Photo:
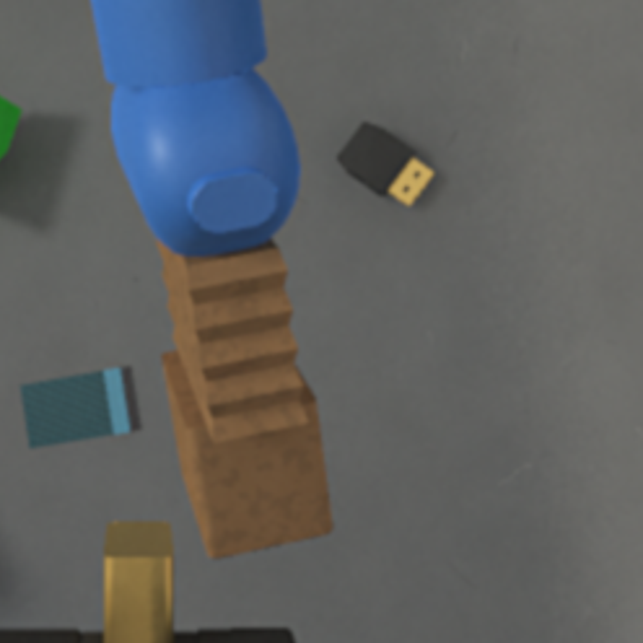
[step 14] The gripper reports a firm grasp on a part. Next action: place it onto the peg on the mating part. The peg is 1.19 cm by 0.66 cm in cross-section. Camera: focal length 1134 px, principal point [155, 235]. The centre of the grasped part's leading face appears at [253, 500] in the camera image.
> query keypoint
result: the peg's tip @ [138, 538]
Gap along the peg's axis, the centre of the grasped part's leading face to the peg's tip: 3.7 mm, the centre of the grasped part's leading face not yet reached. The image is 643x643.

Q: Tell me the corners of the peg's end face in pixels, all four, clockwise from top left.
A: [106, 521], [170, 521], [174, 557], [103, 557]
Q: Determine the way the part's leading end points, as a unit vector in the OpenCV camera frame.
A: [0.16, 0.94, 0.31]
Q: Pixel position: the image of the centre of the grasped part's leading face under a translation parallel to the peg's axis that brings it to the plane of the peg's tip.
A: [252, 537]
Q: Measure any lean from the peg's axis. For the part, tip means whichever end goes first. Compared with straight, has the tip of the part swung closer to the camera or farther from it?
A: farther
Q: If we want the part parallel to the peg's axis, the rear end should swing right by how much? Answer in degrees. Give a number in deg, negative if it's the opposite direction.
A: +9
